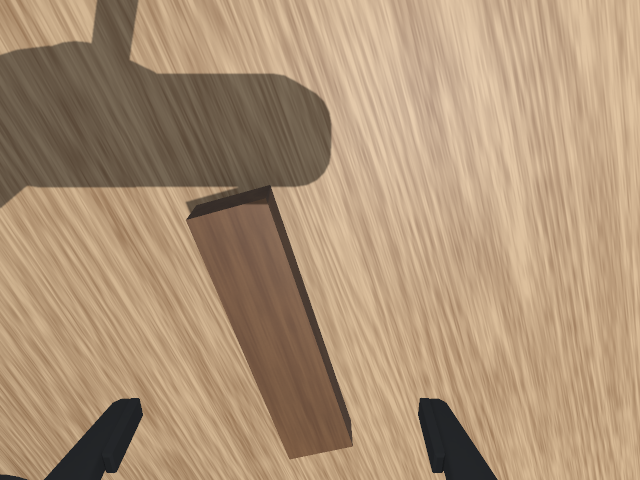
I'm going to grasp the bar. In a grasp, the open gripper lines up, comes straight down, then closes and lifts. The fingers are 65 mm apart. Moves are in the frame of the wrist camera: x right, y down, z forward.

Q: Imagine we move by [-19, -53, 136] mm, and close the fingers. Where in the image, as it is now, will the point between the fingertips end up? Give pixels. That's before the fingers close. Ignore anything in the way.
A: [265, 212]

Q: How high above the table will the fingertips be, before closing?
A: 10 mm

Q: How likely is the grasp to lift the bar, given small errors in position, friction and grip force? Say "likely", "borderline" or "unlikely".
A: unlikely

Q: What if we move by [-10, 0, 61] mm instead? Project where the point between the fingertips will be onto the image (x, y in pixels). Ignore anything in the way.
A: [265, 346]

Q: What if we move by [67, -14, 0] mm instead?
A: [566, 344]

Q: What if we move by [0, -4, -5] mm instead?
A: [278, 392]

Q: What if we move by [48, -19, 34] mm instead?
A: [446, 303]
